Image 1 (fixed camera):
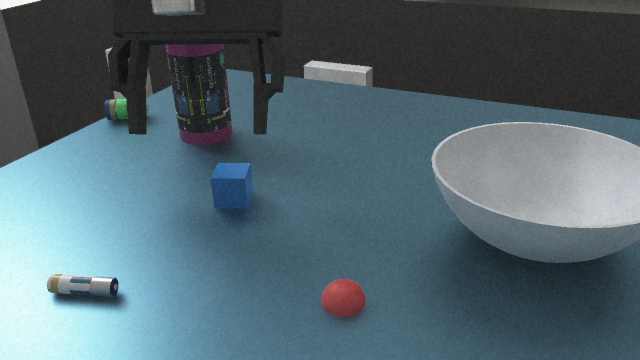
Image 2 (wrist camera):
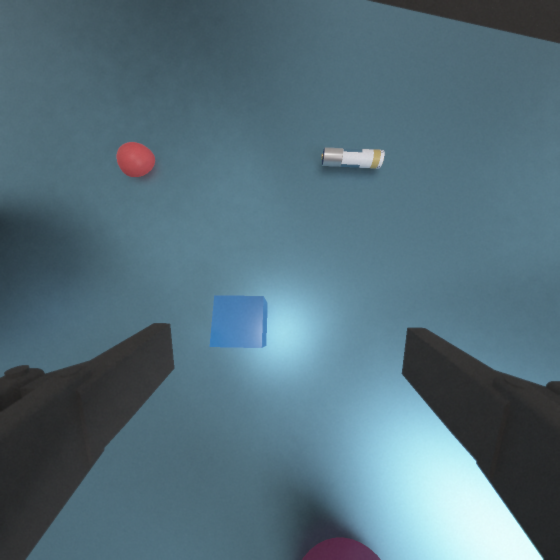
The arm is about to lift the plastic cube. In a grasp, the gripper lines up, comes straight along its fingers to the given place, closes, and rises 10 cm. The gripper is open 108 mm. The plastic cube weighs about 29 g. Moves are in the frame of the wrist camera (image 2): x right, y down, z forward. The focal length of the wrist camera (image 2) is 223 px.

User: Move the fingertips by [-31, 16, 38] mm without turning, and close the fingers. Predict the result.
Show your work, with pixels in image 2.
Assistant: Open fingertips: [153, 353] and [321, 357]
Their height above the table: 22 mm
Way in: clear.
The fingers overlap it by 6 mm from their tips.
Width at the pads: 31 mm
Once gripped, the pads press on it head-on.
Weight: about 29 g
Center of mass: [242, 322]
The pads can hold that.
Answer: It's held firmly, and lifts cleanly.
